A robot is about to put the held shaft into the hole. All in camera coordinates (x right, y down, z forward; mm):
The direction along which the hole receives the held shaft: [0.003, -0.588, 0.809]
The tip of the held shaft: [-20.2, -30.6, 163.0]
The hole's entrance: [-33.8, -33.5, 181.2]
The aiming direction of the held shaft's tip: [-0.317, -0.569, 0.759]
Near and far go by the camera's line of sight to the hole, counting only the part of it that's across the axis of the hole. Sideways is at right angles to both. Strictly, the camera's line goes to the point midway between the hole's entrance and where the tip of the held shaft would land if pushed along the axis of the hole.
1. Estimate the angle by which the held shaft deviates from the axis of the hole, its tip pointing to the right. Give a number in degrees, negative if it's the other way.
-17.7
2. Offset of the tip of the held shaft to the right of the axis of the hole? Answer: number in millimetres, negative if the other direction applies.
10
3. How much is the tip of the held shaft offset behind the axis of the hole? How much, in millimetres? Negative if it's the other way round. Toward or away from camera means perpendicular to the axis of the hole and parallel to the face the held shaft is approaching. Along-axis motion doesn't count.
-13
